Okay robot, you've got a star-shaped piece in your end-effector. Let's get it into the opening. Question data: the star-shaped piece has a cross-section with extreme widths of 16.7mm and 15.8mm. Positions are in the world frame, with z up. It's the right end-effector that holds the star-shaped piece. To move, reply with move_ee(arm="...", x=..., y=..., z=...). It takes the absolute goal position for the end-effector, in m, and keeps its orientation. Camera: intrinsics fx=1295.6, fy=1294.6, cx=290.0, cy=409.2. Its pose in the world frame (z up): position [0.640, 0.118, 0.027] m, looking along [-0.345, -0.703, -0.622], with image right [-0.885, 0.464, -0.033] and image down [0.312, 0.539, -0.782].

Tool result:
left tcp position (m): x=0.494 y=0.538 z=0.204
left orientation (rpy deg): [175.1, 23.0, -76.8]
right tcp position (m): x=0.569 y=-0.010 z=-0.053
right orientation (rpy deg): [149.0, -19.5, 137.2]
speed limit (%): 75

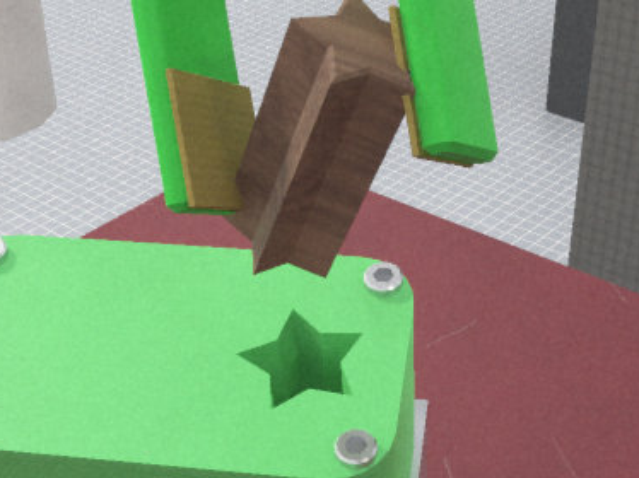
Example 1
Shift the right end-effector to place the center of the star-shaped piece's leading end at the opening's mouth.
move_ee(arm="right", x=0.562, y=-0.019, z=-0.082)
